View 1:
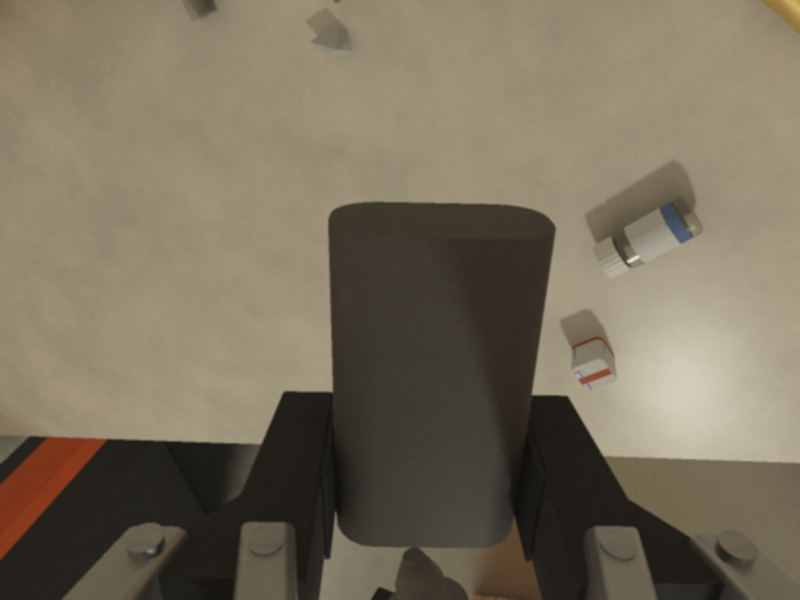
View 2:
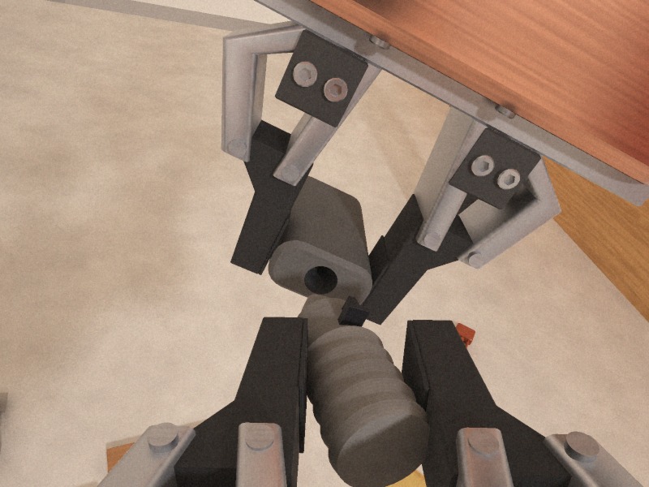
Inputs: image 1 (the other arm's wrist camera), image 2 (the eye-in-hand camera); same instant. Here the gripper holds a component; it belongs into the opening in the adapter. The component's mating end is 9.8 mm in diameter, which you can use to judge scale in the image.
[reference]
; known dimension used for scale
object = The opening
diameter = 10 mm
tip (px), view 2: (313, 300)
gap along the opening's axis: 10.7 mm
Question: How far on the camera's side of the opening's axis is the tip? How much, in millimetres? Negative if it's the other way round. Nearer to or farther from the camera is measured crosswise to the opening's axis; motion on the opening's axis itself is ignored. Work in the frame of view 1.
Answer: -0.4
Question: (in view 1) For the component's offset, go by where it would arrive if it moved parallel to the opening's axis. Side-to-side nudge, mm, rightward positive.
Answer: 1.9 mm
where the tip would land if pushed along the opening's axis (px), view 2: (314, 279)
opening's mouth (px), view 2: (320, 280)
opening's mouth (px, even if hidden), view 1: (424, 515)
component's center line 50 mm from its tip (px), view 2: (380, 442)
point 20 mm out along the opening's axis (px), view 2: (319, 321)
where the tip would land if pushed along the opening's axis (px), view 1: (414, 513)
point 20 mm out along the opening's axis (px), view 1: (420, 590)
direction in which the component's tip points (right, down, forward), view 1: [-0.22, -0.94, -0.27]
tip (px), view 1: (412, 554)
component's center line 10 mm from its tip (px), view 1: (423, 595)
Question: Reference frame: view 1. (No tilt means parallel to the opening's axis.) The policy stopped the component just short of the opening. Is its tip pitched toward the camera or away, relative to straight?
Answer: Its tip is pitched away from the camera.
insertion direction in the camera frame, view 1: [0.02, -0.91, -0.42]
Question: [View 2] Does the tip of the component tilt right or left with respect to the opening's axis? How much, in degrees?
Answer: left, 16°
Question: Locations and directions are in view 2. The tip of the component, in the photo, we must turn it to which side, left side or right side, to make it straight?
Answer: right
